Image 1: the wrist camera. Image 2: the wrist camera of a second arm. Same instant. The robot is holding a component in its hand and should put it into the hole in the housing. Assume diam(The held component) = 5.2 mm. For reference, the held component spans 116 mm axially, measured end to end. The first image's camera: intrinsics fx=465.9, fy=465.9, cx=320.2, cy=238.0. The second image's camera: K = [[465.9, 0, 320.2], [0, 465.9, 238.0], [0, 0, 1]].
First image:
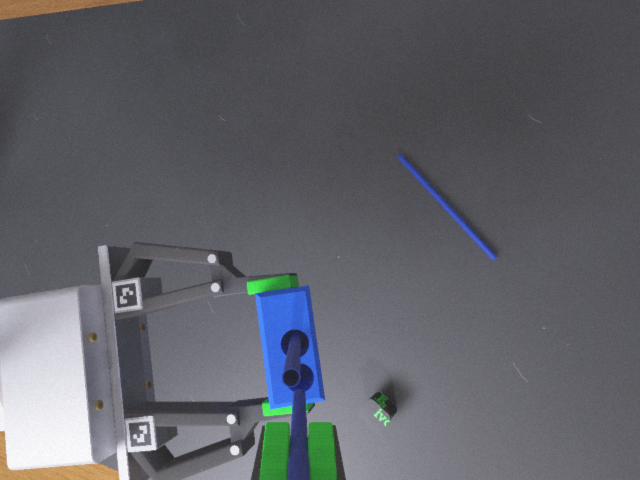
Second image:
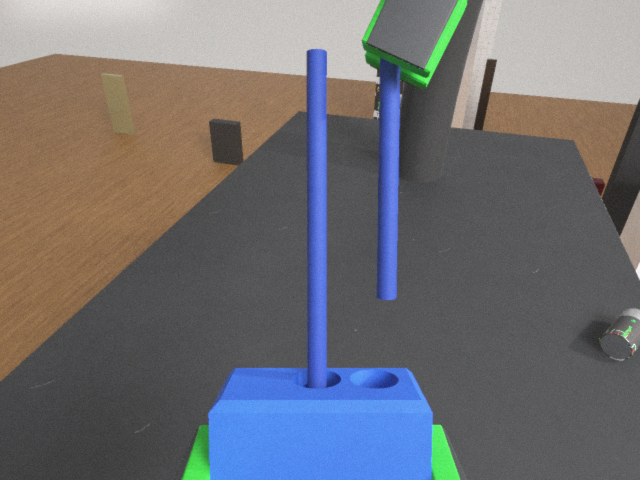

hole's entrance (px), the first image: (299, 378)
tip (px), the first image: (299, 395)
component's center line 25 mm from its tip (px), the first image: (299, 410)
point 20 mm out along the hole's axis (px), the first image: (299, 386)
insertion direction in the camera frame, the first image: [-0.04, 0.11, 0.99]
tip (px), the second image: (386, 297)
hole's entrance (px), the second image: (374, 378)
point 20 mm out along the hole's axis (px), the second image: (374, 306)
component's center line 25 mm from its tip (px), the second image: (387, 204)
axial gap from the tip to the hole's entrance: 23 mm
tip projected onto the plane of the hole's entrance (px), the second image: (385, 379)
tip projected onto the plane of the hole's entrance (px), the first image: (299, 384)
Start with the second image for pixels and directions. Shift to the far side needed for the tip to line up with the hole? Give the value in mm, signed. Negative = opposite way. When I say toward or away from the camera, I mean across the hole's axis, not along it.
0
